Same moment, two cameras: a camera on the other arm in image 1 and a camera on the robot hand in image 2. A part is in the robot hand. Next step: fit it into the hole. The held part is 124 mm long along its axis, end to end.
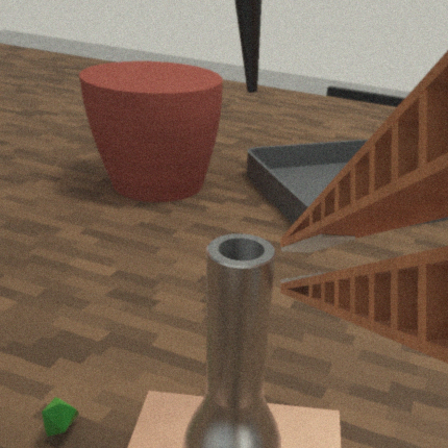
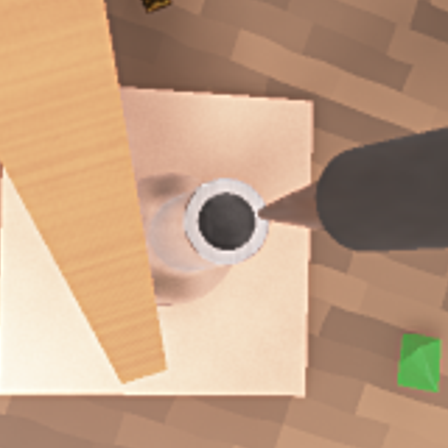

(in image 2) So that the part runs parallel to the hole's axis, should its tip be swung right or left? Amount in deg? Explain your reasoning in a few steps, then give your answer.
Tip at (262, 213)
50 mm back along its center line: (374, 198)
If it were straight, that would be at (339, 190)
The difference has a component of 35.7 px right
At about 6.98 px/mm, that's 35.7 / 6.98 = 5.1 mm
Its tail end leans asin(5.1 / 50) = 6° that way, so its tip points left
Answer: 6 degrees right
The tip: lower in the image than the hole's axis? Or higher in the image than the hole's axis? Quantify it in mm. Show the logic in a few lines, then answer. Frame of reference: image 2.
Tip at (262, 213), hole at (227, 221)
Gap along the axis ≈ 36.4 mm
Pushed straight in, it lands at (223, 225)
Its miss has a component of 4.0 px down in the image
Scale that way ≈ 5.13 px/mm
Offset = 4.0 / 5.13 = 0.8 mm
Answer: 0.8 mm lower
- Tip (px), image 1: (252, 91)
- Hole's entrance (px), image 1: (241, 249)
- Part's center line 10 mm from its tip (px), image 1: (249, 36)
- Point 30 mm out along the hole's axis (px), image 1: (247, 124)
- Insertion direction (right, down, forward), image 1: [-0.07, 0.81, 0.58]
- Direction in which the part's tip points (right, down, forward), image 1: [0.04, 0.83, 0.56]
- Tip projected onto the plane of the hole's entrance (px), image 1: (244, 247)
